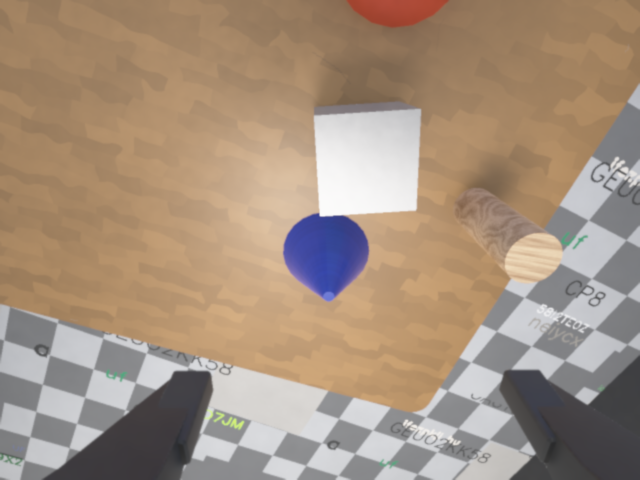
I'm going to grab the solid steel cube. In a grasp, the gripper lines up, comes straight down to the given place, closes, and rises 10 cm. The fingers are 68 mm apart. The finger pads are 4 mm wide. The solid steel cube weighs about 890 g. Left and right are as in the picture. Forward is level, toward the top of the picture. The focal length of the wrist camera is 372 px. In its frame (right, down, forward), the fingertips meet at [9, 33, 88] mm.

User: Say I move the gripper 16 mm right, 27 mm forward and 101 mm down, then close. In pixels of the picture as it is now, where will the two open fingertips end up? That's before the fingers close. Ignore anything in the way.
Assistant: [296, 166] and [445, 167]

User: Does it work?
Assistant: No.

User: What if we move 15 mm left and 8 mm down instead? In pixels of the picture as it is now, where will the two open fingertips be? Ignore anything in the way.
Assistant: [161, 356] and [427, 355]

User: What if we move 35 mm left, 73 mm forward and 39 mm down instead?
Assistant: [77, 42] and [349, 45]

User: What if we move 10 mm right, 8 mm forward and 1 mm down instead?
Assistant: [252, 349] and [548, 349]

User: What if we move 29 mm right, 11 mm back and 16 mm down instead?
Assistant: [331, 367] and [566, 366]

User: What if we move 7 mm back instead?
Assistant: [216, 402] and [494, 401]

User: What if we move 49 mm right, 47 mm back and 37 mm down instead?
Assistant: [382, 398] and [560, 397]

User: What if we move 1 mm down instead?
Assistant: [214, 376] and [498, 376]
